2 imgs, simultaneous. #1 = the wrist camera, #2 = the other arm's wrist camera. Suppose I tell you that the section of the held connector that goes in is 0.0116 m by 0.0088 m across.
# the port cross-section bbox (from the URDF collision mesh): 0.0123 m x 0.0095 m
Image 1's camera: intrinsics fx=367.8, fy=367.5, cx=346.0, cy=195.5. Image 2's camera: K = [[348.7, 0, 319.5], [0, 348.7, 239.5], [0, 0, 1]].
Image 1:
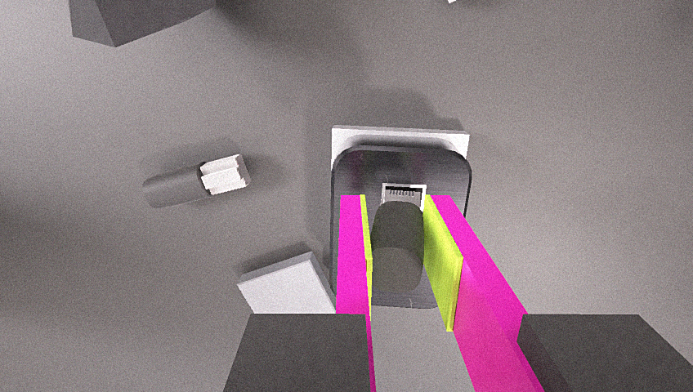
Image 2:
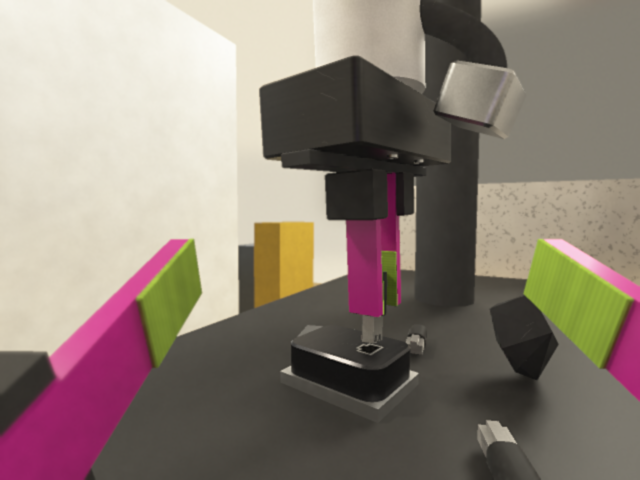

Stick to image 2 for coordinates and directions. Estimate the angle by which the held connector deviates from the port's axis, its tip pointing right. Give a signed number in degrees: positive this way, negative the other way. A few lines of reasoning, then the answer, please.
Tip at (372, 341)
10 mm back along its center line: (373, 323)
If it were straight, that would be at (372, 323)
The difference has a component of 0.4 px right
At about 1.8 px/mm, that's 0.4 / 1.8 = 0.2 mm
Its rear end leans asin(0.2 / 10) = 1° that way, so its tip points left
Answer: -1

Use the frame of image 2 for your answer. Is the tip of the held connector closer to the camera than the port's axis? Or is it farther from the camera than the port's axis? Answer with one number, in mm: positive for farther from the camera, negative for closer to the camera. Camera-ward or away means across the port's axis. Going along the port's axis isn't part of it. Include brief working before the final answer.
Image 2: tip at (372, 341), port at (370, 349)
Image 1: tip at (401, 199), port at (403, 197)
Let g be the gap along the axis, d the offset away from image 2's camera, and s the offset to the right in image 2
s ≈ 1.1 mm
In image 2 it looks 4.3 mm out along the axis: 0.93 g + 0.36 d = 4.3
In image 1 it looks -0.7 mm across the axis (right is positive): -0.97 d - 0.22 s = -0.7
Solving: g = 4.4 mm, d = 0.5 mm
Answer: +0.5

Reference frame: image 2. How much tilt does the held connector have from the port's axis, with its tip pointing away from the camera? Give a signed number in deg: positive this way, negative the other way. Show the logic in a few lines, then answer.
If it were straight, the held connector would be seen about 70° from end-on
It's seen about 77° from end-on
Its rear end leans 77 - 70 = 7° farther from the camera, so its tip points closer to the camera
Answer: -7

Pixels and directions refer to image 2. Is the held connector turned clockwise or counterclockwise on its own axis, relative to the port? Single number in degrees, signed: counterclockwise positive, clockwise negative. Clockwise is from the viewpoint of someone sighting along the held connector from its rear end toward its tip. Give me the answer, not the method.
+2

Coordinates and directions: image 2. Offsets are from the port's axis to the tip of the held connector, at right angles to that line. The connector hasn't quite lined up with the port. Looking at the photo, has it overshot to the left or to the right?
It has overshot to the right.

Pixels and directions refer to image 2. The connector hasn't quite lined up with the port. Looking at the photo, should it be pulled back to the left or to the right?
It should be pulled back to the left.
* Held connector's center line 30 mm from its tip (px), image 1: (395, 248)
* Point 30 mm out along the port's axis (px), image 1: (412, 240)
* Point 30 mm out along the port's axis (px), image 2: (371, 296)
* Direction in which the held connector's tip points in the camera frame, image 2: [-0.05, 1.00, -0.05]
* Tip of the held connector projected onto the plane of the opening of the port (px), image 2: (372, 348)
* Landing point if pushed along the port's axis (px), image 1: (400, 194)

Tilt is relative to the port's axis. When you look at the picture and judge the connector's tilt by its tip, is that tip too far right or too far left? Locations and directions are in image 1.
The tip is too far right.

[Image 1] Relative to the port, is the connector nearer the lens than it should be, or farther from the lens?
Nearer
